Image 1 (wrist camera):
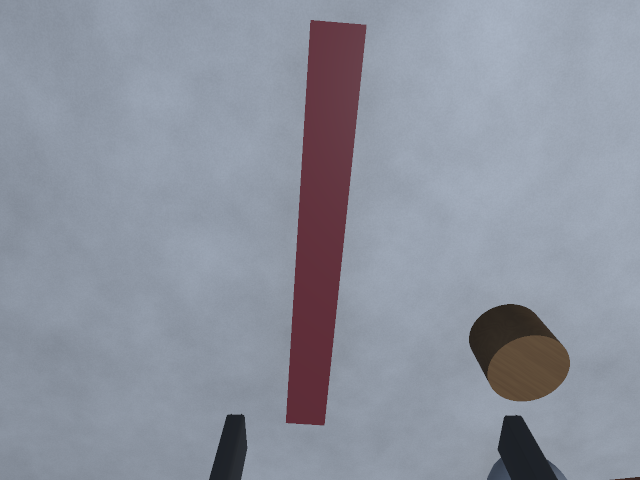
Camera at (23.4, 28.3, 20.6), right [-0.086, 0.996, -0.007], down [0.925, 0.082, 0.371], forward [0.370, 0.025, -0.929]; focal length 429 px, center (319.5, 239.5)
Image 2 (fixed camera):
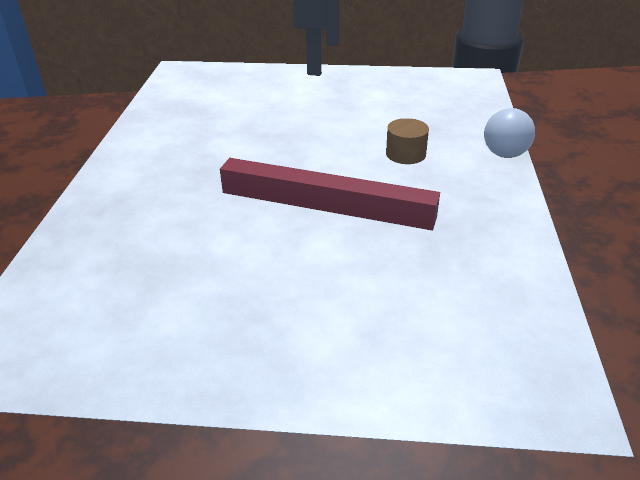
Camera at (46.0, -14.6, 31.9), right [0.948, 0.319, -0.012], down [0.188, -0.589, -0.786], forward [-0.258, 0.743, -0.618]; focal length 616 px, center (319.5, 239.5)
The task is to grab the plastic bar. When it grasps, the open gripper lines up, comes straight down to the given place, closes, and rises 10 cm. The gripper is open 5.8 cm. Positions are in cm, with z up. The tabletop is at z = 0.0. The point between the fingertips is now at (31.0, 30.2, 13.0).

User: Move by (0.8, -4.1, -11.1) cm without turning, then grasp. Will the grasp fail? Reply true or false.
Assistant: true
